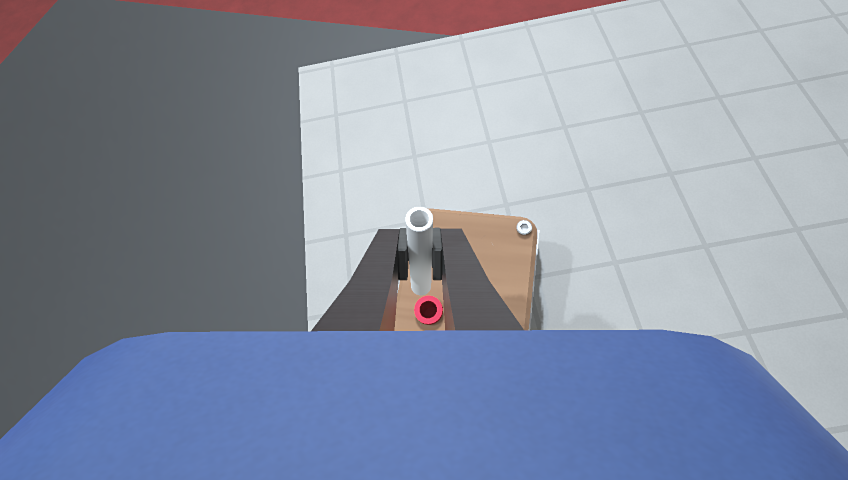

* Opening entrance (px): [428, 309]
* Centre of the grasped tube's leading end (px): [421, 285]
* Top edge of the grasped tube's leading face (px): [421, 276]
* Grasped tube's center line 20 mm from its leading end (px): [420, 263]
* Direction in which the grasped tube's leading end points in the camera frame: [0.01, 0.41, 0.91]
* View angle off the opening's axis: 13.3 degrees
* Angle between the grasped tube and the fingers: 46.6 degrees
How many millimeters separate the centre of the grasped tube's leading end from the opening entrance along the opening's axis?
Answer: Can't tell exactly from nearly end-on: probably 24 to 44 mm. A look from the side would settle it.
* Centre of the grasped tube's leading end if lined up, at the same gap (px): [415, 292]
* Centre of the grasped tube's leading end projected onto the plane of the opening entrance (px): [433, 304]
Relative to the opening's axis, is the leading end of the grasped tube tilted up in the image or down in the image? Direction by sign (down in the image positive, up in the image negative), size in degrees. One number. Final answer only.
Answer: 5.3
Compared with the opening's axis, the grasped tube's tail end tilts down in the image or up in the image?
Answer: Up
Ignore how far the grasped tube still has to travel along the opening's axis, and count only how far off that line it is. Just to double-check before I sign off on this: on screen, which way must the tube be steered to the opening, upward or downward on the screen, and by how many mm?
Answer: Downward, 2.0 mm
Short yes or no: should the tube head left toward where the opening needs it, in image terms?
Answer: Yes
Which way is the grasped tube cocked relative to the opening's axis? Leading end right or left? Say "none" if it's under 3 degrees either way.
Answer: Left
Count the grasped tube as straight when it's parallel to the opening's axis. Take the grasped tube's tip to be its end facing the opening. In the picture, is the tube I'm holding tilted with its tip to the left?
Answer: Yes
